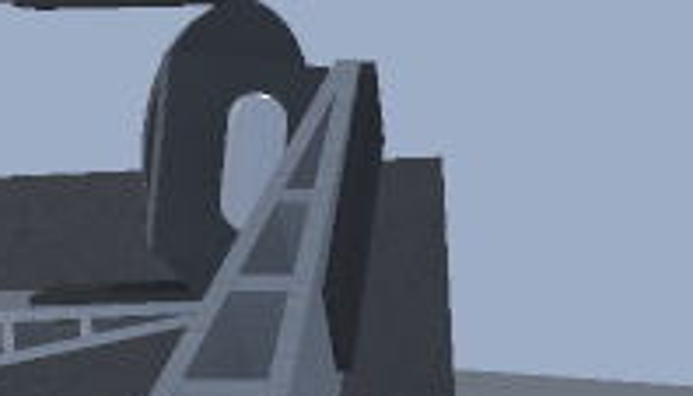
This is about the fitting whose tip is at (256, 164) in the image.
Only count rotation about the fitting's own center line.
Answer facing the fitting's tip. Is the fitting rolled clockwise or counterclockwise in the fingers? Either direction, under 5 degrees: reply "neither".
clockwise
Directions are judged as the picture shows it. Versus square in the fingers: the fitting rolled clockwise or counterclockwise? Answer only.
clockwise
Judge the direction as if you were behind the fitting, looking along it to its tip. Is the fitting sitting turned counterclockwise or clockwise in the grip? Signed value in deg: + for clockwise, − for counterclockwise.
-8
